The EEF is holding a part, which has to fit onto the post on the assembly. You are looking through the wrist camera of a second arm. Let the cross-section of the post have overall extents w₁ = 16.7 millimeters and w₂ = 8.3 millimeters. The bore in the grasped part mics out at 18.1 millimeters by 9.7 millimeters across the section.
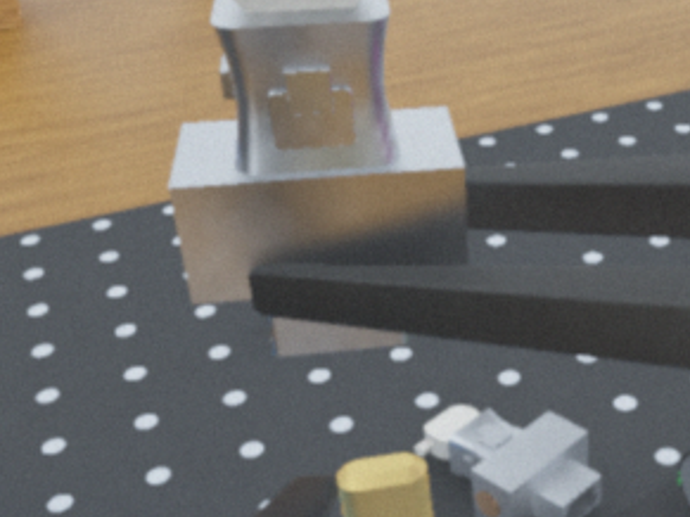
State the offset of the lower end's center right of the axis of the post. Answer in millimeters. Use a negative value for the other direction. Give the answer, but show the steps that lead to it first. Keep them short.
Lower end at (340, 331), post at (380, 464)
Gap along the axis ≈ 30.3 mm
Pushed straight on, it lands at (363, 466)
Its miss has a component of 16.4 px left
Scale that way ≈ 5.48 px/mm
Offset = 16.4 / 5.48 = 3.0 mm
Answer: -3.0

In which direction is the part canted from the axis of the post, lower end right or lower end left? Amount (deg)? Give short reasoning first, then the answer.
Lower end at (340, 331)
50 mm back along its center line: (304, 30)
If it were straight, that would be at (288, 36)
The difference has a component of 17.0 px right
At about 7.2 px/mm, that's 17.0 / 7.2 = 2.4 mm
Its upper end leans asin(2.4 / 50) = 3° that way, so its lower end points left
Answer: 3° left

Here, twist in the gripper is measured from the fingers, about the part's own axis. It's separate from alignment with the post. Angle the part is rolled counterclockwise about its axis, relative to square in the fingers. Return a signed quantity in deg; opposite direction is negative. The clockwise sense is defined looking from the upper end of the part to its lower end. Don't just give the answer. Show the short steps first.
Across its lower end, its midline runs from (274, 337) to (404, 325)
Square in the fingers, that would run from (276, 329) to (403, 332)
So it's rolled about 13° counterclockwise
Answer: 13

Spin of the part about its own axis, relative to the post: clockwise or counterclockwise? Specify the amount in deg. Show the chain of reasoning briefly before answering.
Across its lower end, its midline runs from (274, 337) to (404, 325)
Matched to the post, that would run from (274, 337) to (404, 324)
So it's rolled about 1° clockwise
Answer: 1° clockwise
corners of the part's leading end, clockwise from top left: (275, 316), (401, 305), (407, 345), (274, 358)
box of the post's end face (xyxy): [345, 453, 414, 475]
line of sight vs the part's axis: 59°
